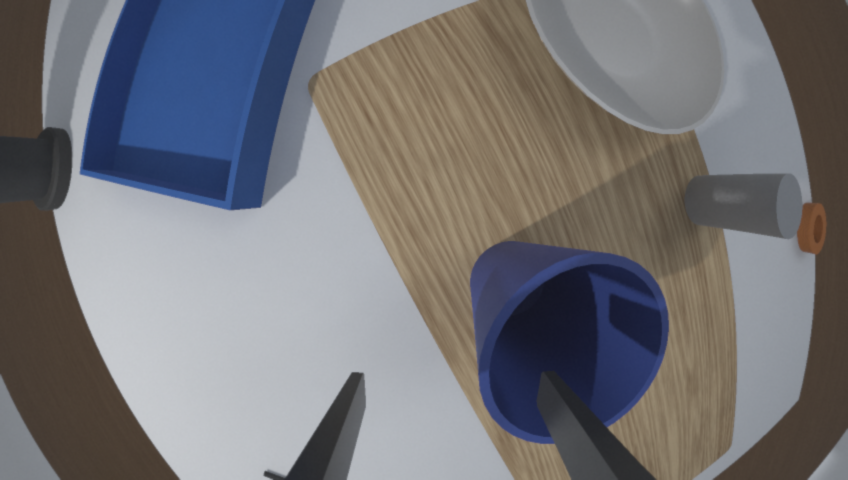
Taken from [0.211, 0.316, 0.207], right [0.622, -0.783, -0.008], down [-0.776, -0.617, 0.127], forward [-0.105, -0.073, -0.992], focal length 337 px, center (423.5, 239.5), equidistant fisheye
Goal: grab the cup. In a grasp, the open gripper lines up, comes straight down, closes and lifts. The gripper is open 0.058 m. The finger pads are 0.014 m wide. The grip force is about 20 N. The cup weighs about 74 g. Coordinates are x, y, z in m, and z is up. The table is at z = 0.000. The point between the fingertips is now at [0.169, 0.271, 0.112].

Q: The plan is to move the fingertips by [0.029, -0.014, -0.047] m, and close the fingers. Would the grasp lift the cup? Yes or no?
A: Yes
